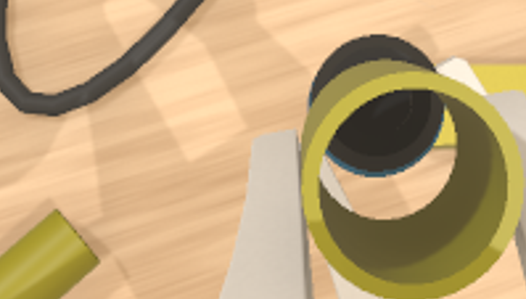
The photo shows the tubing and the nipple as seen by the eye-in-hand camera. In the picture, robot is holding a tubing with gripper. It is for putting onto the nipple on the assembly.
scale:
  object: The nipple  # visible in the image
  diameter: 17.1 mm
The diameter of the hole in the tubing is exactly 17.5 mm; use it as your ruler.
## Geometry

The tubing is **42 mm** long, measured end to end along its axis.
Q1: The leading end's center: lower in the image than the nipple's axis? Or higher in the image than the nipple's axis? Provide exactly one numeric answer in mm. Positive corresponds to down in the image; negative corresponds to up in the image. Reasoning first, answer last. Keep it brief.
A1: Leading end at [385, 145], nipple at [377, 100]
Gap along the axis ≈ 1.2 mm
Pushed straight on, it lands at [385, 145]
Its miss has a component of 44.3 px down in the image
Scale that way ≈ 8.34 px/mm
Offset = 44.3 / 8.34 = 5.3 mm
=> 5.3
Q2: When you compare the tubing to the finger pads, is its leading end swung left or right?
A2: Left
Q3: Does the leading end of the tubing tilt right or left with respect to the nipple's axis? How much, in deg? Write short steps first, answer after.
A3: Leading end at [385, 145]
30 mm back along its center line: [403, 171]
If it were straight, that would be at [388, 143]
The difference has a component of 15.1 px right
At about 9.94 px/mm, that's 15.1 / 9.94 = 1.5 mm
Its rear end leans asin(1.5 / 30) = 3° that way, so its leading end points left
=> 3° left
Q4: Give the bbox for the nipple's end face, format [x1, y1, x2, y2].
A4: [323, 46, 431, 156]
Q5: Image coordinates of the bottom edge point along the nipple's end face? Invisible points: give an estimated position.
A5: [377, 156]
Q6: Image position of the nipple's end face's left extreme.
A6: [323, 100]
